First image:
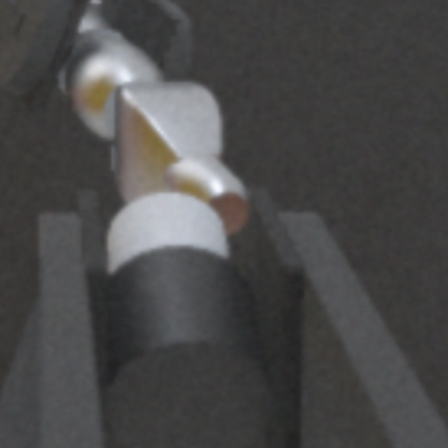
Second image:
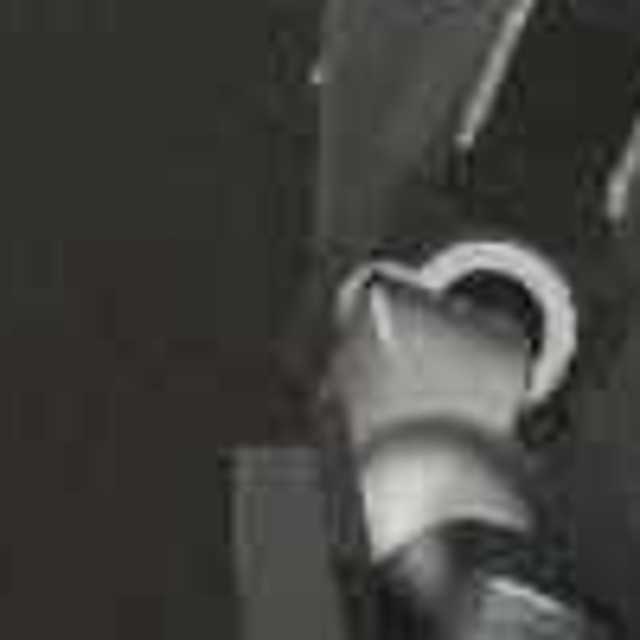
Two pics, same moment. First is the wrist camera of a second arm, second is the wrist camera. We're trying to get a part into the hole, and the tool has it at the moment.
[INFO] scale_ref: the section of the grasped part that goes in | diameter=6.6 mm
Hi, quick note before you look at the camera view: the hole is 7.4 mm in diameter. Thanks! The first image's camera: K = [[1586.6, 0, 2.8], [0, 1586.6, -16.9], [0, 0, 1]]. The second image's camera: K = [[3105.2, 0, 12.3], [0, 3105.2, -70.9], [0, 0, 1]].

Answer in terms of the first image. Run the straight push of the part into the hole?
No. Swing the part's back end 13.7° to the right and 12.9° nearer to the camera, pivoting on its leading end. Move the part 6 mm to the left and 3 mm nearer to the camera. Then slide it straight in.
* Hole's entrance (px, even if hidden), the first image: [165, 238]
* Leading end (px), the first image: [226, 213]
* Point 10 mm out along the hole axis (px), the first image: [157, 180]
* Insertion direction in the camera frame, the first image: [-0.01, 0.47, -0.88]
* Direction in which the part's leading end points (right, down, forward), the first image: [0.18, 0.22, -0.96]
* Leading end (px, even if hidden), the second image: [383, 303]
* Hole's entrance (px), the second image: [487, 327]
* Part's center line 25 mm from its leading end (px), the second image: [415, 424]
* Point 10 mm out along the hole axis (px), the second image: [492, 323]
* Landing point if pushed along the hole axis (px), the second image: [384, 307]
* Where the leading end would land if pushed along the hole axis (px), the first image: [233, 250]
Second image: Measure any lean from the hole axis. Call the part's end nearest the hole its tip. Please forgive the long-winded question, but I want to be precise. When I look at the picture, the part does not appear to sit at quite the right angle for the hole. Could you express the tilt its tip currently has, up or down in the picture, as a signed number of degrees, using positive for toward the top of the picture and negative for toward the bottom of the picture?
+18.2°
